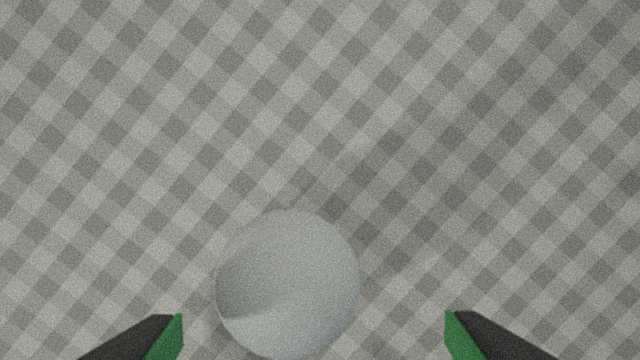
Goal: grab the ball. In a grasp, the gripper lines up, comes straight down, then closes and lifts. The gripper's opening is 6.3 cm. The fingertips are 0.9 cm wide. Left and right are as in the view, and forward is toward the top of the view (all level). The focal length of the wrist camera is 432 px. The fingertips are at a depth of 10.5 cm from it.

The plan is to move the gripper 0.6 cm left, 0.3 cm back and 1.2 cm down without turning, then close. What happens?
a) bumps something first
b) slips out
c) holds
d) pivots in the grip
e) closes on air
c

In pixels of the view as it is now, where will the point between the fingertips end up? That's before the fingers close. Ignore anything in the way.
[292, 316]

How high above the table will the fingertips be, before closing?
2.3 cm

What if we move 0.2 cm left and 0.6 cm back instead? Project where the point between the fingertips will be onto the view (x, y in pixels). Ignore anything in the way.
[306, 351]

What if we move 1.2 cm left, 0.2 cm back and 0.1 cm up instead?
[264, 337]

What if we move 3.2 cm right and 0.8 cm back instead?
[446, 357]
